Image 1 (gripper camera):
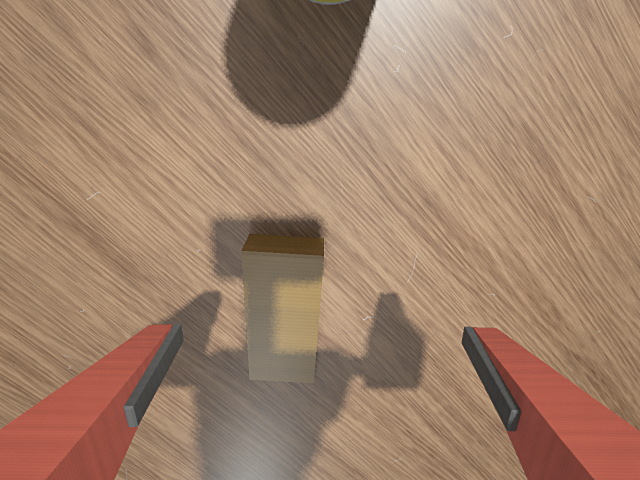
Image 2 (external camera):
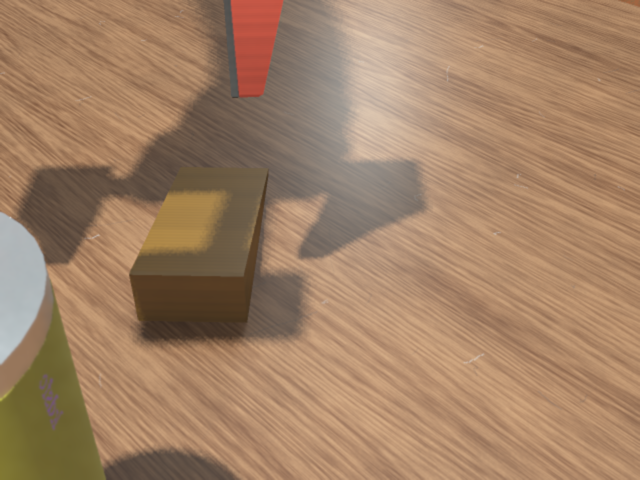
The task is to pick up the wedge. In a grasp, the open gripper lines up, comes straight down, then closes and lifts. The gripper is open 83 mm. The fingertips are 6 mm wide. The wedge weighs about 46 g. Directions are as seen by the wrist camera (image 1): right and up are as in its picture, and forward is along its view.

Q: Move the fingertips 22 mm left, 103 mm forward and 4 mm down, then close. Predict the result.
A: It's held firmly, and lifts cleanly.

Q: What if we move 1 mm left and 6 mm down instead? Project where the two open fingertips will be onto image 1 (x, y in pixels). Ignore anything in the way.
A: (178, 351) and (457, 354)

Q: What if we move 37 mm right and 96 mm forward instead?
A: (312, 290) and (464, 291)

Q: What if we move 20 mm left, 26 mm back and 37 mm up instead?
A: (56, 197) and (417, 199)

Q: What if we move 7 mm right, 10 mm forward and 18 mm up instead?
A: (216, 269) and (472, 271)
